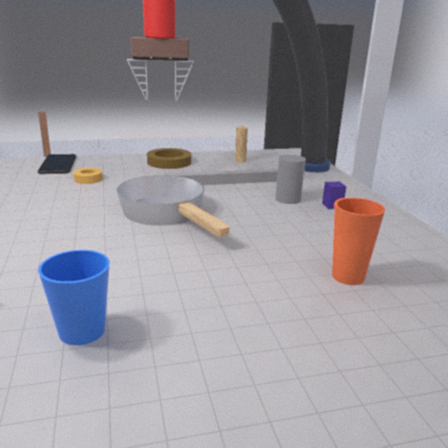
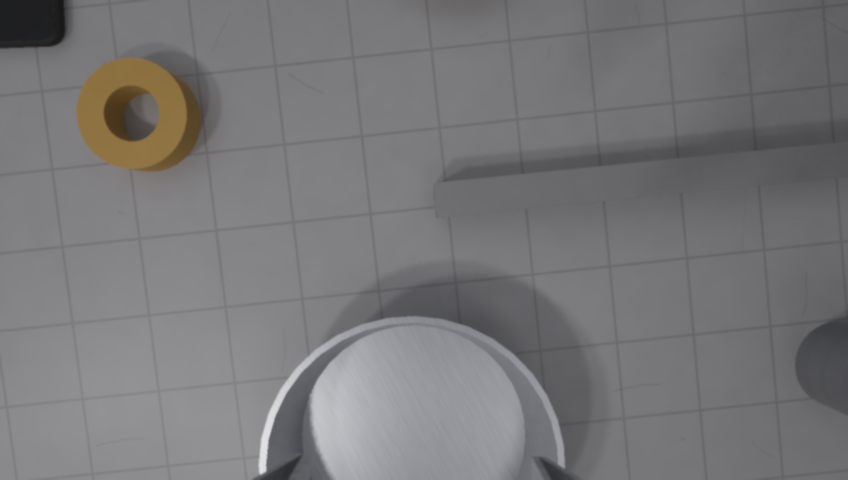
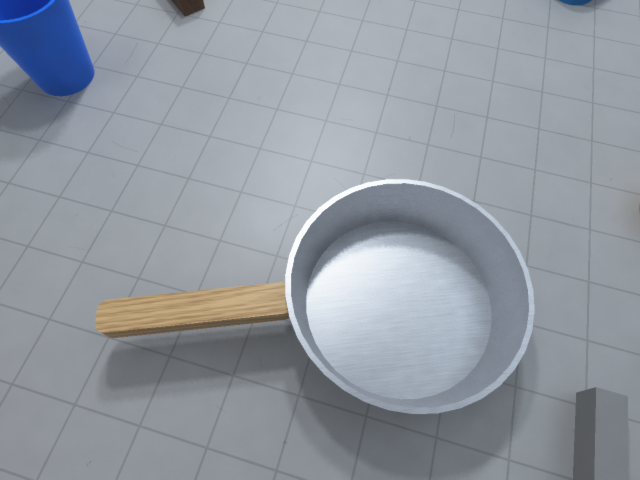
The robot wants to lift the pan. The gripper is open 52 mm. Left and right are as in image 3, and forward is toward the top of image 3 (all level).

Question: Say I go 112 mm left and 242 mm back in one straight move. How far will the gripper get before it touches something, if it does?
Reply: All the way
